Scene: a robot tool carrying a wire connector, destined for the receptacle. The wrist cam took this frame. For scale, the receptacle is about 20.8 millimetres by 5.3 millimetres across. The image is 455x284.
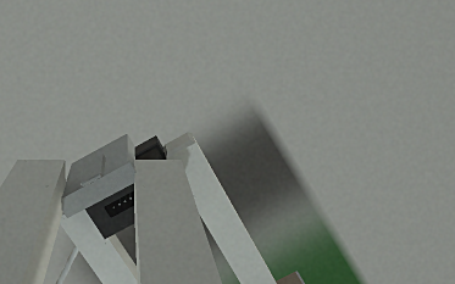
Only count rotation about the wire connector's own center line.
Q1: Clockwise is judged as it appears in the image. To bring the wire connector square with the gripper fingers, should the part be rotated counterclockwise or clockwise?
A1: clockwise
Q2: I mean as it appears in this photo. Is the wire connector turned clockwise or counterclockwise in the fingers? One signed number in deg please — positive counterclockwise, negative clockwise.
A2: 30
